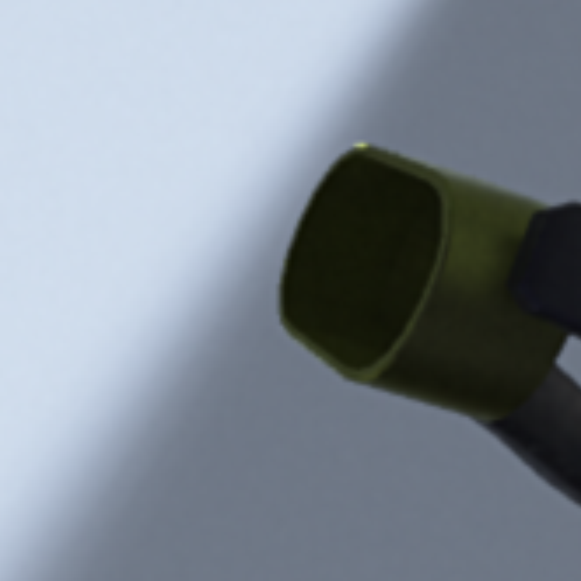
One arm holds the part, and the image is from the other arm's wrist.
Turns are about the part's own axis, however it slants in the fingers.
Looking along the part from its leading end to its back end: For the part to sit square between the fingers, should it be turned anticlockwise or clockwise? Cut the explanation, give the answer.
Anticlockwise
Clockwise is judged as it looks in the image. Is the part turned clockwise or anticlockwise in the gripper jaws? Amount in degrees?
Clockwise, 19 degrees
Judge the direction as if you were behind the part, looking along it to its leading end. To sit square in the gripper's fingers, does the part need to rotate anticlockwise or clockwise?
Clockwise
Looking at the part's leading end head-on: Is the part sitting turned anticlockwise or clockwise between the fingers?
Clockwise
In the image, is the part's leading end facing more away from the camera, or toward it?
Toward
